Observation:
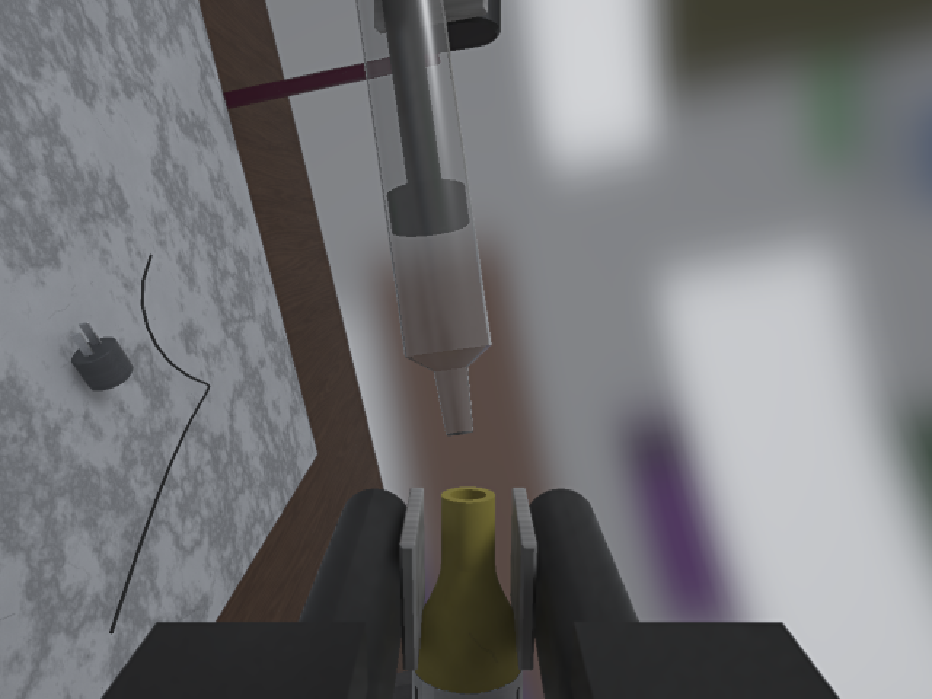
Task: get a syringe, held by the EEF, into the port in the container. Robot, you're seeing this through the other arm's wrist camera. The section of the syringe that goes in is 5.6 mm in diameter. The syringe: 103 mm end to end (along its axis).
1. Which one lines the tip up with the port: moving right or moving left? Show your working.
Tip at (459, 433), port at (468, 494)
Gap along the axis ≈ 11.2 mm
Pushed straight in, it lands at (459, 501)
Its miss has a component of 8.8 px left
Scale that way ≈ 6.02 px/mm
Offset = 8.8 / 6.02 = 1.5 mm
Answer: right

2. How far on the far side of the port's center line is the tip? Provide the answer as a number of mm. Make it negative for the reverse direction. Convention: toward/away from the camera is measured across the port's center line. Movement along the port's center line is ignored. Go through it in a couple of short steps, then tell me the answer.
Tip at (459, 433), port at (468, 494)
Gap along the axis ≈ 11.2 mm
Pushed straight in, it lands at (459, 501)
Its miss has a component of 6.4 px to the near side
Scale that way ≈ 1.78 px/mm
Offset = 6.4 / 1.78 = 3.6 mm
Answer: -3.6

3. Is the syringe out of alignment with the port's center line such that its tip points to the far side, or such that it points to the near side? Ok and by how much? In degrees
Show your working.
If it were straight, the syringe would be seen about 79° from end-on
It's seen about 83° from end-on
Its back end leans 83 - 79 = 4° to the far side, so its tip points to the near side
Answer: 4 degrees to the near side

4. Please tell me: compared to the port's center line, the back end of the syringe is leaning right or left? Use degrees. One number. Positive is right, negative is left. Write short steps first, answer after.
Tip at (459, 433)
50 mm back along its center line: (417, 129)
If it were straight, that would be at (460, 118)
The difference has a component of 44.3 px left
At about 6.23 px/mm, that's 44.3 / 6.23 = 7.1 mm
Its back end leans asin(7.1 / 50) = 8° that way, so its tip points right
Answer: -8
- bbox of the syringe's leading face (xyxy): [446, 430, 473, 435]
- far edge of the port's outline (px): (468, 489)
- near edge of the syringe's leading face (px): (459, 435)
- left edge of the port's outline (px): (450, 494)
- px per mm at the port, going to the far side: 1.7
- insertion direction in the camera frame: [0.00, 1.00, 0.06]
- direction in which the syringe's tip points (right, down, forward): [0.14, 0.99, -0.02]
